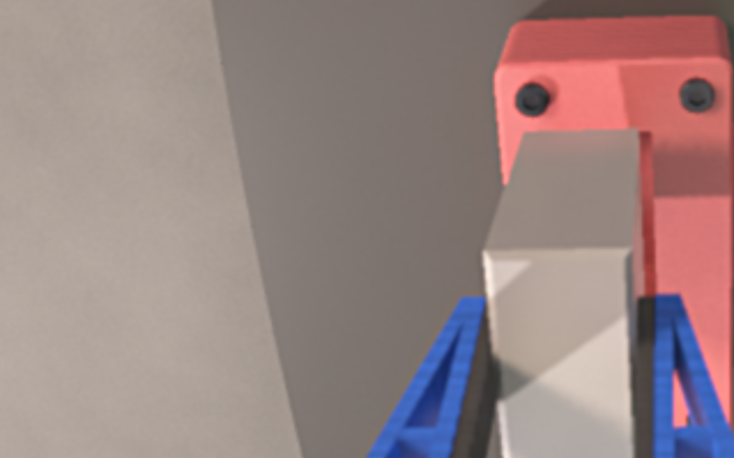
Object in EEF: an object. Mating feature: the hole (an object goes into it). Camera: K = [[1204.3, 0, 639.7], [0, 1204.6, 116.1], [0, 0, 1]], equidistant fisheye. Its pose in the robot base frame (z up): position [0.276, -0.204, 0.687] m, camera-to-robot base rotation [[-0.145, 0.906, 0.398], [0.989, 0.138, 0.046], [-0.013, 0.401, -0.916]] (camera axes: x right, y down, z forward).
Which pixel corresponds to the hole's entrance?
(597, 222)
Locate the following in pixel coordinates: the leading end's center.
(586, 222)
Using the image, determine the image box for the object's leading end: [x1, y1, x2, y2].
[530, 132, 639, 307]
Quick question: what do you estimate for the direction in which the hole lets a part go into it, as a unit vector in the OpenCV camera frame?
[0.01, -0.40, 0.92]
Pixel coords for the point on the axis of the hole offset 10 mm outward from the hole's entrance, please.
(594, 254)
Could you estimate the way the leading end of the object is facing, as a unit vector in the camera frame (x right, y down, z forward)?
[0.02, -0.31, 0.95]
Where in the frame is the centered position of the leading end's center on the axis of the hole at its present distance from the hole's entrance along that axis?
(593, 260)
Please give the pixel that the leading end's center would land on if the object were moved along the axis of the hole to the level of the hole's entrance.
(590, 185)
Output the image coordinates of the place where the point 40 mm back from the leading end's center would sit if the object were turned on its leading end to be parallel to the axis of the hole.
(568, 385)
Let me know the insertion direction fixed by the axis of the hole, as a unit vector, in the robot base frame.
[0.00, 0.00, -1.00]
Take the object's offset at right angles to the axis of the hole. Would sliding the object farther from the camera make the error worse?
No
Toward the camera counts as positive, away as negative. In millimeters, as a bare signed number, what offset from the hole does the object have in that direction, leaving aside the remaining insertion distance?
6.4
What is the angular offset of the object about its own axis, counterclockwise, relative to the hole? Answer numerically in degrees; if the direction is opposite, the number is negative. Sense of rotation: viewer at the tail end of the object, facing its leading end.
0
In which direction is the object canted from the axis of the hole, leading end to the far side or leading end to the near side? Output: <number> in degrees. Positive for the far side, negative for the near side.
+6
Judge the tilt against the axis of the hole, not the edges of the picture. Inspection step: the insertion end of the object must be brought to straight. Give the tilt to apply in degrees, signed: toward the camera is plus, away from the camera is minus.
6°
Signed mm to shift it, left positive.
-1.6 mm
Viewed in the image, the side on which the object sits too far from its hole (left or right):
Left
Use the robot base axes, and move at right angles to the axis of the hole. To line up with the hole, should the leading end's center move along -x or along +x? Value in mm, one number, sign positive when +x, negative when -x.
+6.3
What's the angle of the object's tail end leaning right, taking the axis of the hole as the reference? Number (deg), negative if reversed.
-1
